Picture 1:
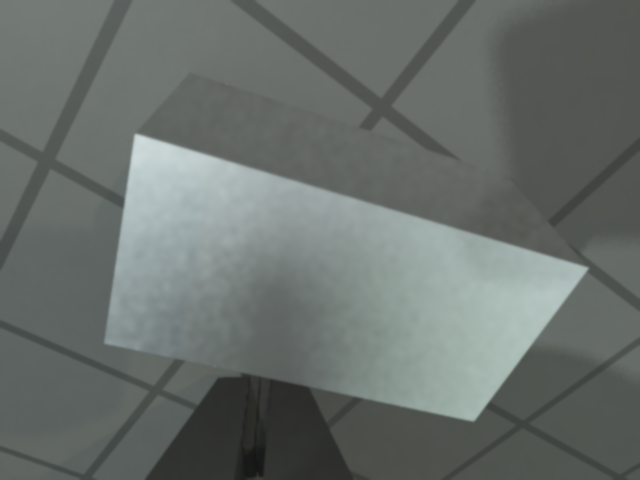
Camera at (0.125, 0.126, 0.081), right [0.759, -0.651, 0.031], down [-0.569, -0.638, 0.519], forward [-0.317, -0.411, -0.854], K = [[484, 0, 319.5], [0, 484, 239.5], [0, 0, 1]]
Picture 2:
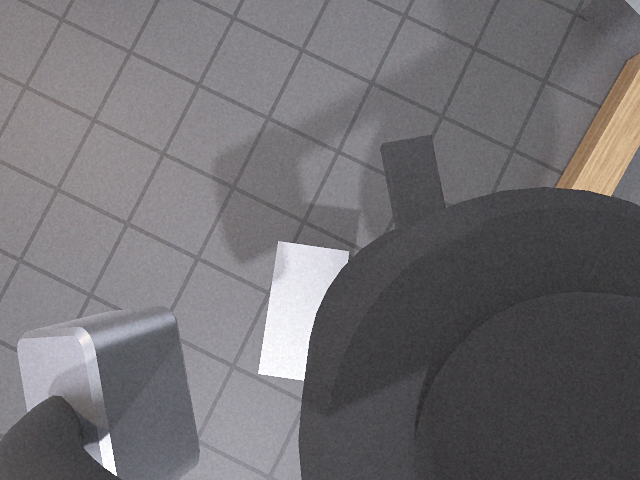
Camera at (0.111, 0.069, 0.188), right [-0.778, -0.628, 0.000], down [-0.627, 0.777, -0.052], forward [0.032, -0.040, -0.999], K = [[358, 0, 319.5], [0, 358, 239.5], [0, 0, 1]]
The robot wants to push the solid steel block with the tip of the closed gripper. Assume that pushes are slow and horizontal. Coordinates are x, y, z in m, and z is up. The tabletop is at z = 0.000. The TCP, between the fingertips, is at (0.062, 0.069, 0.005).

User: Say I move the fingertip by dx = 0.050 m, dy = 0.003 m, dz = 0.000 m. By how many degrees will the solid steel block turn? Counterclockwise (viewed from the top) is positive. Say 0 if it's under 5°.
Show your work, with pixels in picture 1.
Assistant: The push goes from (262, 389) to (440, 257).
In picture 1, it goes mostly right.
The center of mass is at (332, 248). Projected to the push's height, it's at (329, 218).
The push's line passes below the center of mass.
Pushing right, below the center of mass, turns it counterclockwise.
Answer: 25
